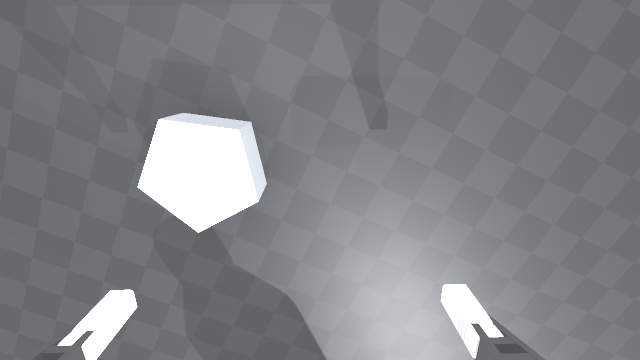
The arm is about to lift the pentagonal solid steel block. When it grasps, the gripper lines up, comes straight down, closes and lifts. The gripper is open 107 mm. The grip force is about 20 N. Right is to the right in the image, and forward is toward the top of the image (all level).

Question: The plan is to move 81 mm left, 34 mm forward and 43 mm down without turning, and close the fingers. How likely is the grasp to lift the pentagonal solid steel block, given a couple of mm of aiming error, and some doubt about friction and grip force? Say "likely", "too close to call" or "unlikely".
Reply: unlikely

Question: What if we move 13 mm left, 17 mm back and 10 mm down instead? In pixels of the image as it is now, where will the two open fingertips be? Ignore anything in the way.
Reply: (125, 316) and (393, 311)

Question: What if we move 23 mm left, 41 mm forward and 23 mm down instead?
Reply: (86, 166) and (370, 163)

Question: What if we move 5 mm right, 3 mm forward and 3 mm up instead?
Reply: (143, 298) and (458, 292)

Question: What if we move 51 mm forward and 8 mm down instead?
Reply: (118, 151) and (452, 146)

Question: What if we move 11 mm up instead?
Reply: (117, 321) and (454, 315)

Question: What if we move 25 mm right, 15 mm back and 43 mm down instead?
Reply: (241, 263) and (452, 260)
